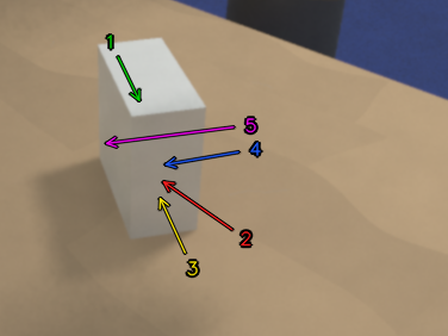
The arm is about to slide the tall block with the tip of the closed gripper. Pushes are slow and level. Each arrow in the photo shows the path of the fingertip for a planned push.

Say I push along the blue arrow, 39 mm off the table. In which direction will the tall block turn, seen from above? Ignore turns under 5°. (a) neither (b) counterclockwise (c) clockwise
c
